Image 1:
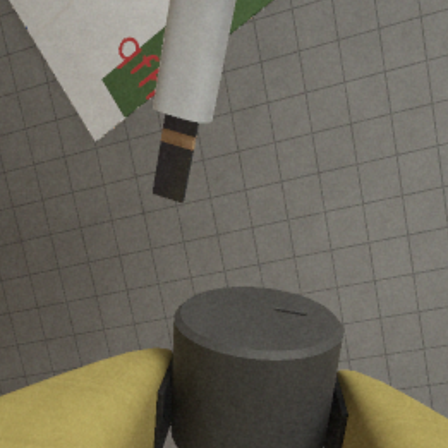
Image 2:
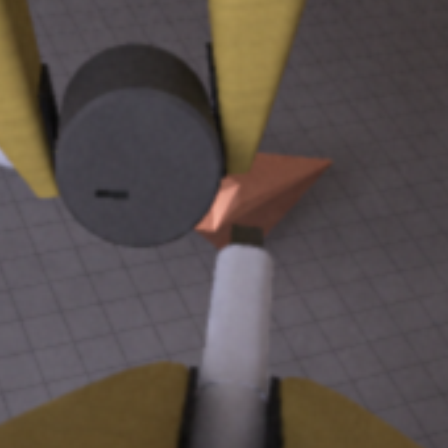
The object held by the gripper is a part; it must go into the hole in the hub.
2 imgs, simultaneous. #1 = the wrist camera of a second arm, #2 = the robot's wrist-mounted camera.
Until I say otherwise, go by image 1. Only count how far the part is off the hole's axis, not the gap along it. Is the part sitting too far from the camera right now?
Yes
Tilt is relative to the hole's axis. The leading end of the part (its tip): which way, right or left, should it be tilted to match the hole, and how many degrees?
Right, 9.0°
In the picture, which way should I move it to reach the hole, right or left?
right
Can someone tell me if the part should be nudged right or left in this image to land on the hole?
It should be nudged right.
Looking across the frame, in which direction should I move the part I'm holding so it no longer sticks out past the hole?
To the right.
